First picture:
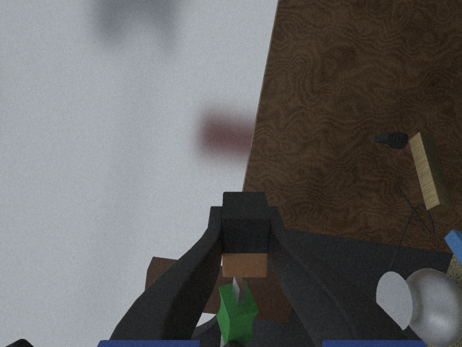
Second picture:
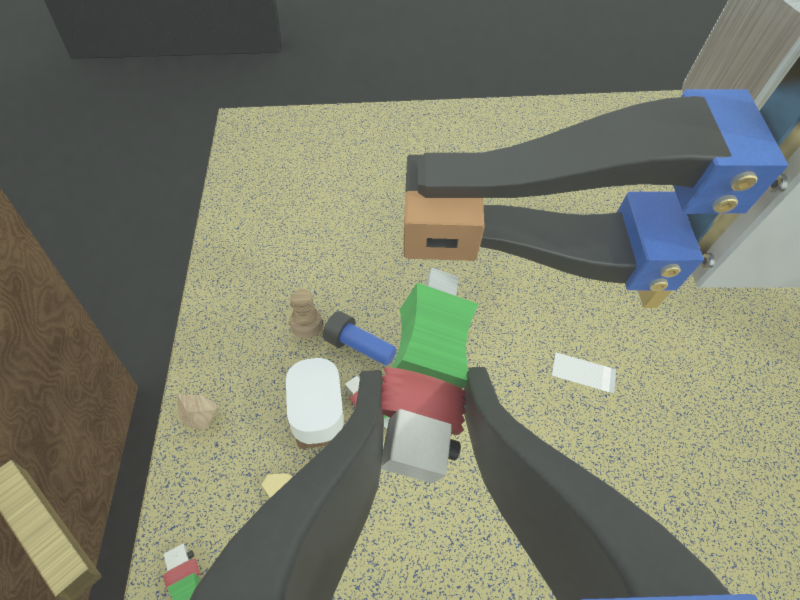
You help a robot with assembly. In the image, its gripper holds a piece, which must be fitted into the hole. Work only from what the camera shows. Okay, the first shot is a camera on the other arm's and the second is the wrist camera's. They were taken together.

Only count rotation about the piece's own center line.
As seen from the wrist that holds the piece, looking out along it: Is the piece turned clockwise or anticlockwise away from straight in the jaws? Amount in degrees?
Clockwise, 20 degrees
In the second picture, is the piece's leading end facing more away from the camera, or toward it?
Away
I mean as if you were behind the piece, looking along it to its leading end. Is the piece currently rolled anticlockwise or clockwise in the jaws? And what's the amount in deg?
Clockwise, 20 degrees
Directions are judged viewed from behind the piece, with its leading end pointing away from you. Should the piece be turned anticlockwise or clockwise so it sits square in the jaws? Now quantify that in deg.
Anticlockwise, 20 degrees
